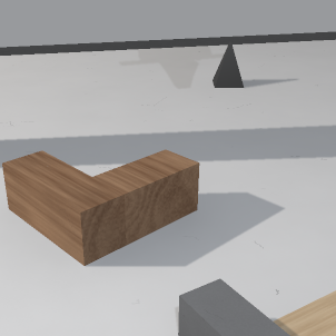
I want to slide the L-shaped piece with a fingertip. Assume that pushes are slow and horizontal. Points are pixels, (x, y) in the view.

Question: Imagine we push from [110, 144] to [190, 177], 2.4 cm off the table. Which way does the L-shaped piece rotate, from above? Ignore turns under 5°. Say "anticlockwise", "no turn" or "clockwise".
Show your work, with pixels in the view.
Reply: In the view, it goes mostly right.
The center of mass is at [97, 198]. Projected to the push's height, it's at [96, 184].
The push's line passes above the center of mass.
Pushing right, above the center of mass, turns it clockwise.
Answer: clockwise
